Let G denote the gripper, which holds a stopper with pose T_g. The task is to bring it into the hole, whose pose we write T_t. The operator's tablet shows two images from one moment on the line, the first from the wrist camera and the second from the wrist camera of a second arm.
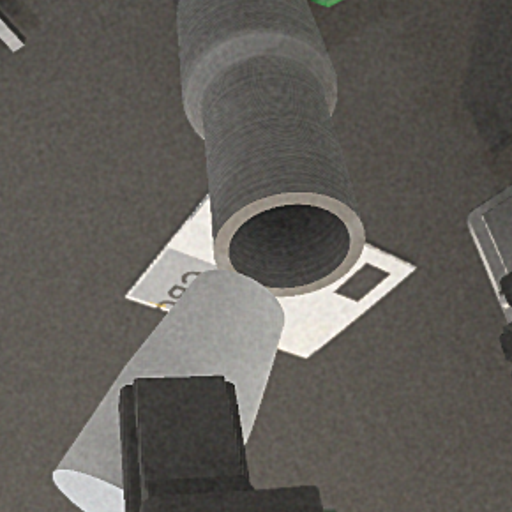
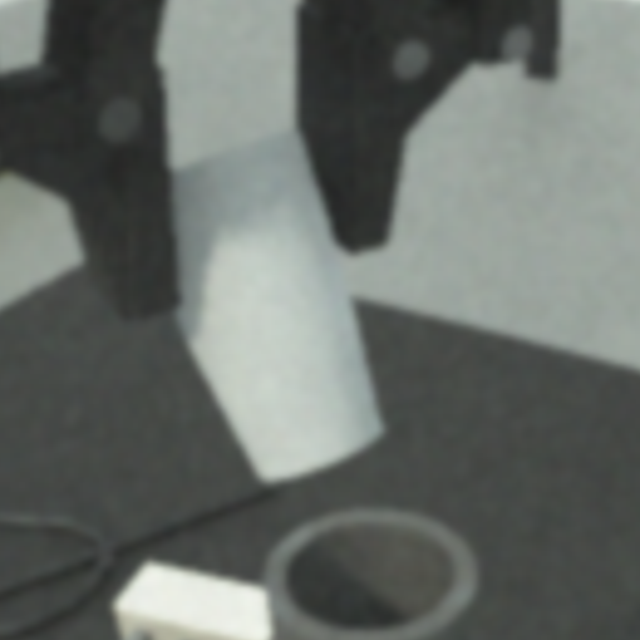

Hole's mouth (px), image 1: (289, 249)
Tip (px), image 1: (237, 305)
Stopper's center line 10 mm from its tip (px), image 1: (211, 354)
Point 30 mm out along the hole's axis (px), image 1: (311, 403)
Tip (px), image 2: (320, 452)
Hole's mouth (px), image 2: (369, 573)
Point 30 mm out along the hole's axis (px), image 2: (357, 361)
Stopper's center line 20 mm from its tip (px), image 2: (263, 300)
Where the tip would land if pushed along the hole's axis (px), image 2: (326, 533)
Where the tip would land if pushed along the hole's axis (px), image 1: (232, 245)

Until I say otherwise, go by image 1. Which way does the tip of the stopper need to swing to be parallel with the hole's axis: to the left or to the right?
Left

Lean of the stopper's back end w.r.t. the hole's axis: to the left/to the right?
Left
